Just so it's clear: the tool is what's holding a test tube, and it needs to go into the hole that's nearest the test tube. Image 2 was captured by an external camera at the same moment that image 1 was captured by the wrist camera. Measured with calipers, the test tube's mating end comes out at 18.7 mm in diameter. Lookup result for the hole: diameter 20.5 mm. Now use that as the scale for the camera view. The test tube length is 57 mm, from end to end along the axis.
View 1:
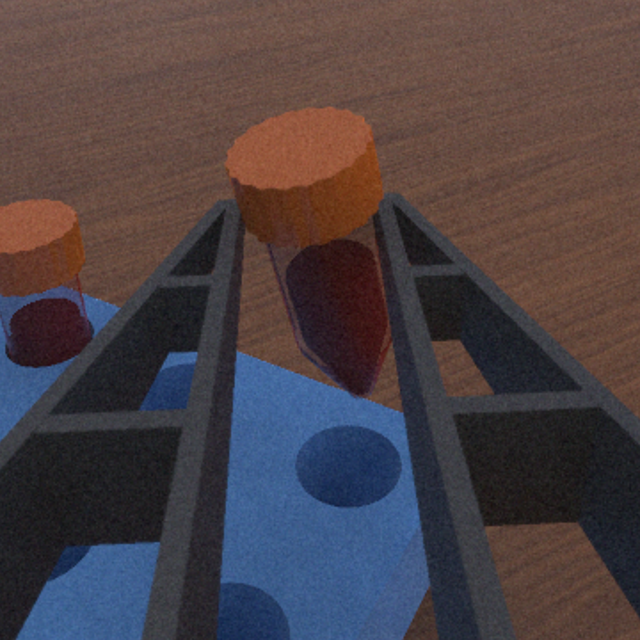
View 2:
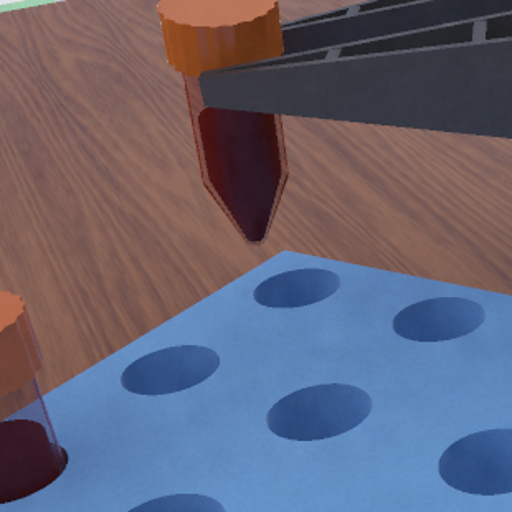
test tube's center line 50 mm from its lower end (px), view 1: [306, 180]
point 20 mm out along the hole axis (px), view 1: [346, 384]
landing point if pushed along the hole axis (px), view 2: [265, 284]
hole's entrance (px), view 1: [348, 464]
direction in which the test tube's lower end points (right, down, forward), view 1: [0.20, 0.80, 0.56]
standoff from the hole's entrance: 11.4 mm
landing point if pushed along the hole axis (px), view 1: [361, 433]
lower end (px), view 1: [361, 389]
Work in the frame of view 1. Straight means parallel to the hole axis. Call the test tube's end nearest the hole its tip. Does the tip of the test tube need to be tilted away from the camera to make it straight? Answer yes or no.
no
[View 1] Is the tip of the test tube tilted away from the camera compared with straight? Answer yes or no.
yes
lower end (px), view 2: [256, 239]
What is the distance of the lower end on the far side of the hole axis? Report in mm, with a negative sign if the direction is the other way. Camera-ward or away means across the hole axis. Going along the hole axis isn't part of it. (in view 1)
8.1
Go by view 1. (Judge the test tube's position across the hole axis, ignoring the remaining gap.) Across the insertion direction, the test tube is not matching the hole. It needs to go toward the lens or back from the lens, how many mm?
Toward the lens, 8.1 mm.
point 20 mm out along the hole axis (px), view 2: [280, 207]
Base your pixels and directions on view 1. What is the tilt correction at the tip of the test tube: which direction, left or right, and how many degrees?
Left, 10°
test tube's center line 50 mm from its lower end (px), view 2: [222, 33]
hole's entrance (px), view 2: [297, 287]
